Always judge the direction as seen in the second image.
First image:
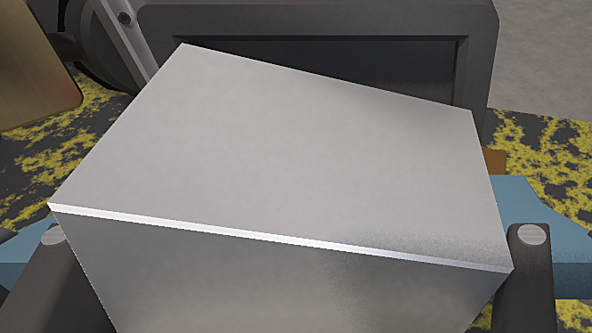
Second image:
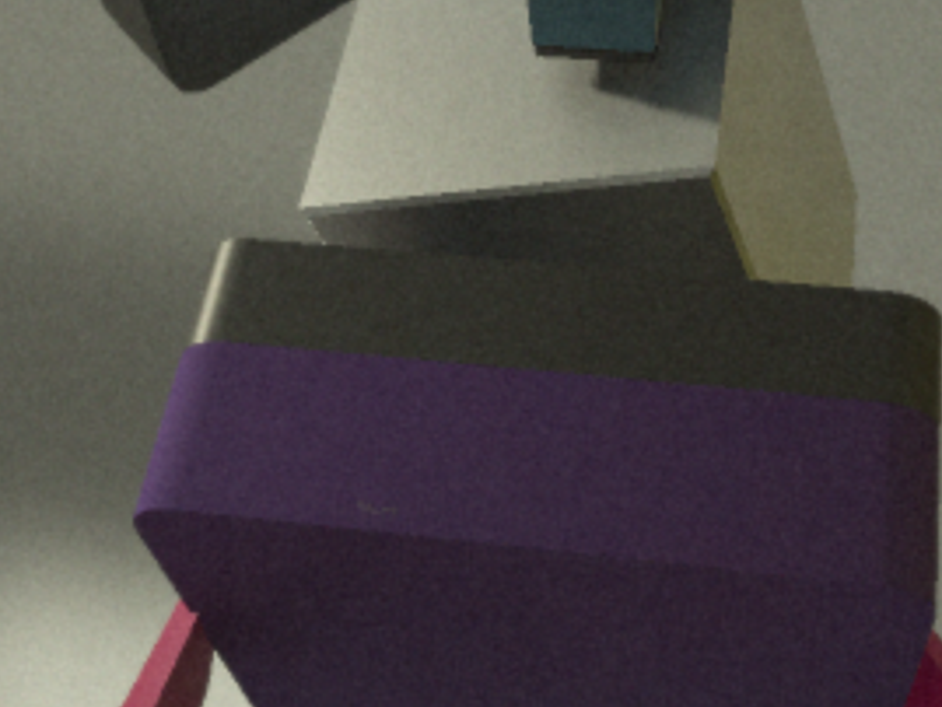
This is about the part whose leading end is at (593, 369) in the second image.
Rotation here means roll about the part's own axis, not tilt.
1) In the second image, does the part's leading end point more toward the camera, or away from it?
Toward
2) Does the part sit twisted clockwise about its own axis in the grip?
No
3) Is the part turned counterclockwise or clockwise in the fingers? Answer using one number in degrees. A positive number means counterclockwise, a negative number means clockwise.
15.5
